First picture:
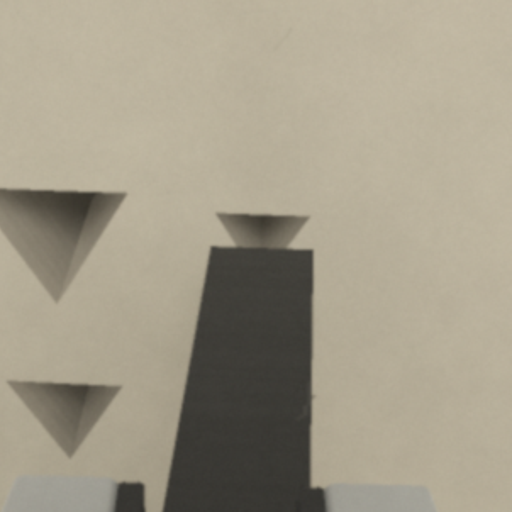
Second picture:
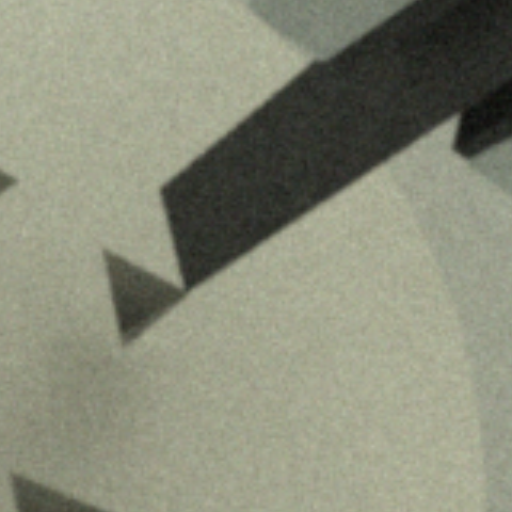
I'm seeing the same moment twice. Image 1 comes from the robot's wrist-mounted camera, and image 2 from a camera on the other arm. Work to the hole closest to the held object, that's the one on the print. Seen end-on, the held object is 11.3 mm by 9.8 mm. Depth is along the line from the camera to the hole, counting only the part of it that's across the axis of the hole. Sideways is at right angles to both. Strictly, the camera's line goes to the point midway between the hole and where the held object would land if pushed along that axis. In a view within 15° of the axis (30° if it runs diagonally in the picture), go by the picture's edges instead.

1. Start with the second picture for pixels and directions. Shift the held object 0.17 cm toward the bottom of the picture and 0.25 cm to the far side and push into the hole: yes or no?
No. That move goes the wrong way. Move the held object 0.17 cm toward the bottom of the picture and 0.25 cm to the near side. Then slide it straight in.
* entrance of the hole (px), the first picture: [261, 238]
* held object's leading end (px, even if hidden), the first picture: [262, 269]
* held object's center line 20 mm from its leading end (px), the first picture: [250, 388]
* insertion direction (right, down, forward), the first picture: [0.07, -0.48, 0.87]
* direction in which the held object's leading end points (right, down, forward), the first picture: [0.11, -0.48, 0.87]
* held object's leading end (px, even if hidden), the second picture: [196, 241]
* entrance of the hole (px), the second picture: [138, 296]
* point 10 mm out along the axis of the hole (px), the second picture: [182, 269]
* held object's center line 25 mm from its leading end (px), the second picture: [323, 149]
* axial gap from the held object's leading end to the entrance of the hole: 1.14 cm
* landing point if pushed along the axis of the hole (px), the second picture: [146, 273]
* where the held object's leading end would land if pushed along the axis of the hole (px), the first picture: [263, 217]
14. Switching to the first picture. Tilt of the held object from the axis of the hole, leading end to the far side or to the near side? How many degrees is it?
0 deg
